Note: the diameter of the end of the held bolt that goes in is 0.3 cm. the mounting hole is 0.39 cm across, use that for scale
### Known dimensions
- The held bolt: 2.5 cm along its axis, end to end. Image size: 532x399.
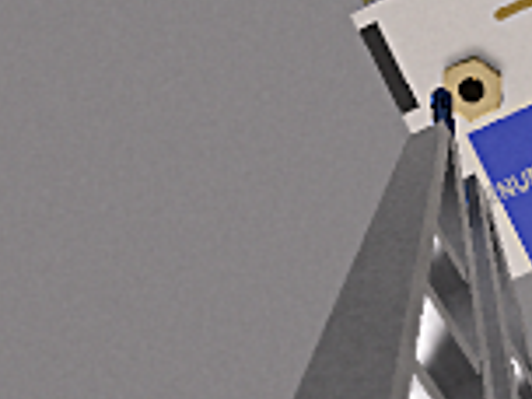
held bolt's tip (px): [441, 96]
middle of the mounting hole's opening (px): [471, 90]
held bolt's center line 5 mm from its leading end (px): [442, 115]
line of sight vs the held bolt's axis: 30.0°
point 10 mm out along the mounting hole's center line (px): [463, 105]
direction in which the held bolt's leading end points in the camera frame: [0.00, -0.44, 0.90]
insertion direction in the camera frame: [0.16, -0.15, 0.98]

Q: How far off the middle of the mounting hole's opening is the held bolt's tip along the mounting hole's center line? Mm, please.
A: Hard to tell from nearly end-on: roughly 1 to 19 mm. A side view would help.
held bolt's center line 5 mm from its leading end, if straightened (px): [436, 105]
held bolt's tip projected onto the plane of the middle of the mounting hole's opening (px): [450, 81]

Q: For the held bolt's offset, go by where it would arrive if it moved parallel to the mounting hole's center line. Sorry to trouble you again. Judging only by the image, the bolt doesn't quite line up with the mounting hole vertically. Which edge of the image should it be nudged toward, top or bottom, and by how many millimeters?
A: Bottom, 1.2 mm

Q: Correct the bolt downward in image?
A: Yes

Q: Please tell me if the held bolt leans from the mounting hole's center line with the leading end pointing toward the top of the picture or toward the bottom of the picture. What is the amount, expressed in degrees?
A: up, 17.2°

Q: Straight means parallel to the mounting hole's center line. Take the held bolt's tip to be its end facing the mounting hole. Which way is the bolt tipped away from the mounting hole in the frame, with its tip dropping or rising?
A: rising

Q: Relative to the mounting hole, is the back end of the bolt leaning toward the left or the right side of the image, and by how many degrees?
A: Toward the right side, 8.9 degrees
